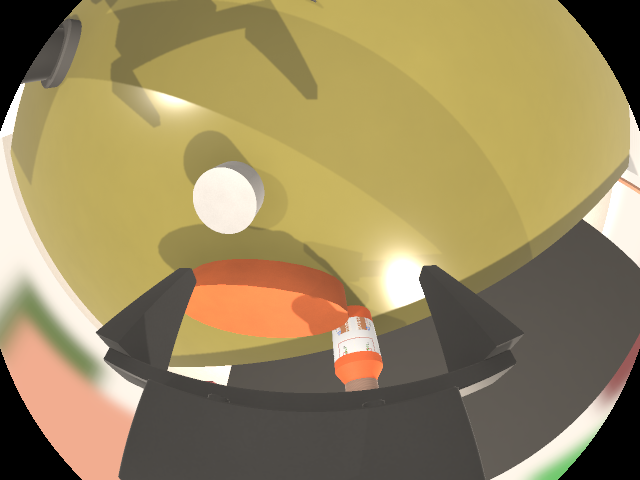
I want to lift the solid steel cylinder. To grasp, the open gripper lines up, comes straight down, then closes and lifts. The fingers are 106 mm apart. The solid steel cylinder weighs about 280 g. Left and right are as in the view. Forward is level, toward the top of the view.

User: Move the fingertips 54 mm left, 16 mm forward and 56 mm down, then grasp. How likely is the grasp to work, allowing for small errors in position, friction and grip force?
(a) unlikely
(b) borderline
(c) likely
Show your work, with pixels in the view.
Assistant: Open fingertips: [166, 205] and [306, 196]
Their height above the table: 16 mm
Way in: clear.
The fingers overlap it by 6 mm from their tips.
Width at the pads: 44 mm
Once gripped, the pads press on it head-on.
Weight: about 280 g
Center of mass: [229, 196], 0 mm horizontally from the middle of where it's gripped
The pads can hold that.
Answer: c
